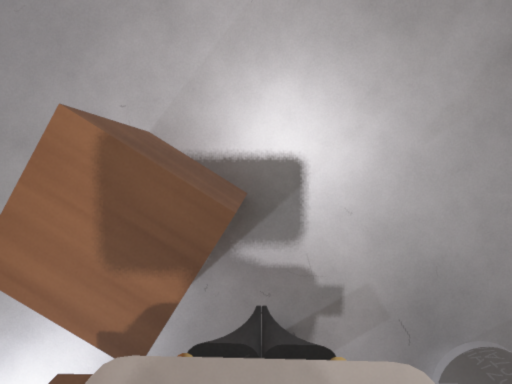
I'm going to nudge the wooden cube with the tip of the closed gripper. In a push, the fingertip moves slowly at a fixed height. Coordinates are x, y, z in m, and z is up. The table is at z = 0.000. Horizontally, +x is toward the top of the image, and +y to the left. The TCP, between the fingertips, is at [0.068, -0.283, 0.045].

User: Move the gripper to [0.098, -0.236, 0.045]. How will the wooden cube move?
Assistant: It slides along with almost no turn.

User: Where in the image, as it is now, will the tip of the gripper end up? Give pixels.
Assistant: [145, 237]

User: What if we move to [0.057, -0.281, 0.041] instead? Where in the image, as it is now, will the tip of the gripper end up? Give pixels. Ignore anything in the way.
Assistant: [258, 330]
